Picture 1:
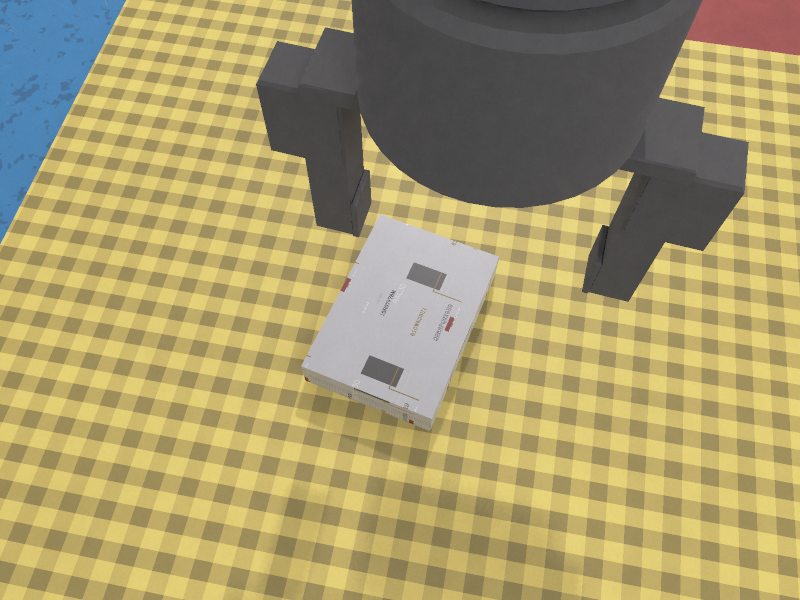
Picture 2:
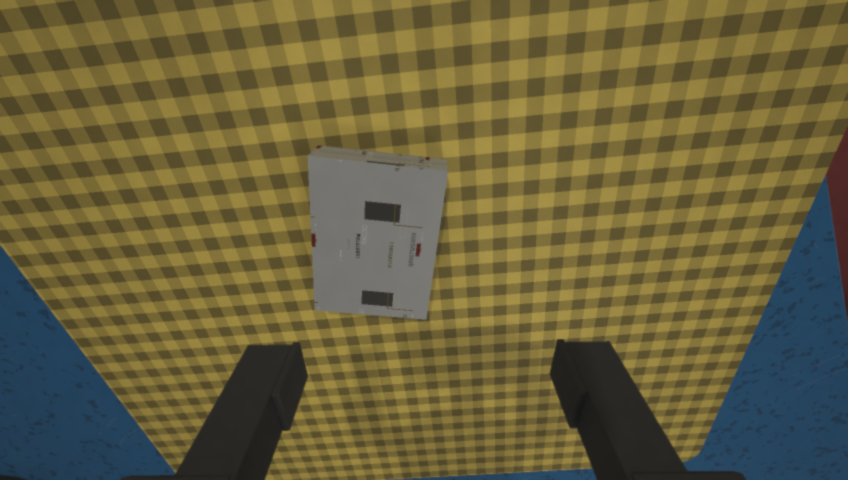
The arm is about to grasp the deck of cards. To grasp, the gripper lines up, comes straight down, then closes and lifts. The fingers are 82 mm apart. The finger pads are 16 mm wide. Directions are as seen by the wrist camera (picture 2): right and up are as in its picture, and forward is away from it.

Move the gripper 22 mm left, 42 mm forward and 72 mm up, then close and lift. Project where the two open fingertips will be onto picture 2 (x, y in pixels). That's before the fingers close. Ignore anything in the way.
(285, 168) and (469, 165)

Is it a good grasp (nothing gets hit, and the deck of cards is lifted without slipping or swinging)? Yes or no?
Yes
